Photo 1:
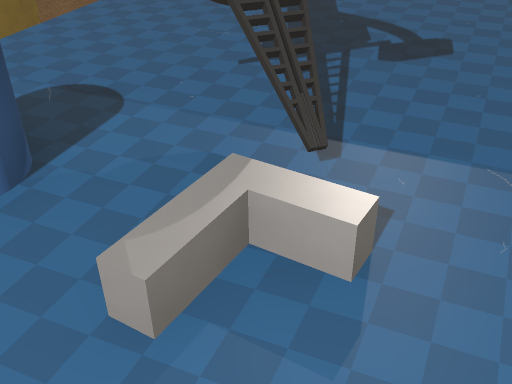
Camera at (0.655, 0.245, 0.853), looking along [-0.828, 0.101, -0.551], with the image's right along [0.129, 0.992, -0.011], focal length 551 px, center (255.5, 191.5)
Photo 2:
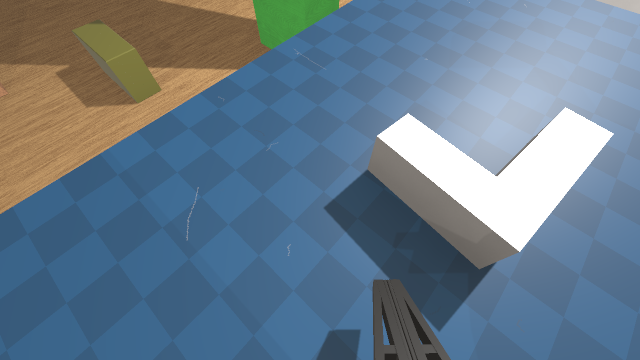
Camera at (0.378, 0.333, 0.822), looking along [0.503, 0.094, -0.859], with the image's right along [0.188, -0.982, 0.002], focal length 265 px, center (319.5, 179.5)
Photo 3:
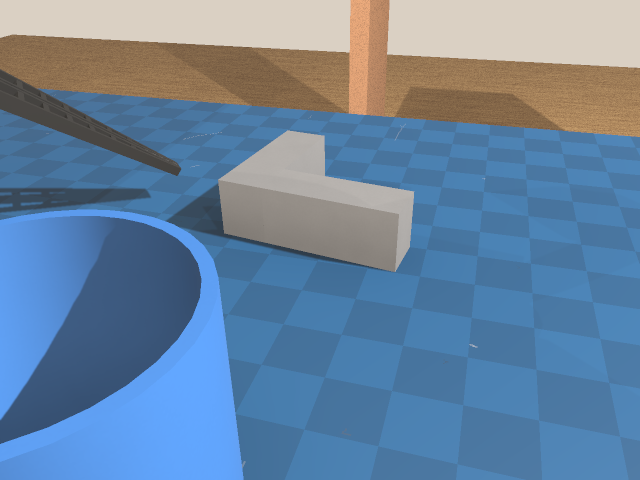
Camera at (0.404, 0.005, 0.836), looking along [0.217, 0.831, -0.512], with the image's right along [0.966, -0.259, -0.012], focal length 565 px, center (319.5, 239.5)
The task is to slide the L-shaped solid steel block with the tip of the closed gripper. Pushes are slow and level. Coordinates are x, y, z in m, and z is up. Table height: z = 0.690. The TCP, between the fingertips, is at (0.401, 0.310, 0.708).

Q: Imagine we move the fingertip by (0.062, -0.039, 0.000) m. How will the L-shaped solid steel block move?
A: It slides, and turns clockwise by about 10° (seen from above).

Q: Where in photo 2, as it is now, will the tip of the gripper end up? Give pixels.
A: (470, 173)

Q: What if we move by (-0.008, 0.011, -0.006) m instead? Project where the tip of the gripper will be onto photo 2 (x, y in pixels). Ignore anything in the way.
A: (353, 301)

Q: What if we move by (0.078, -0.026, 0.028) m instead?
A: (467, 106)
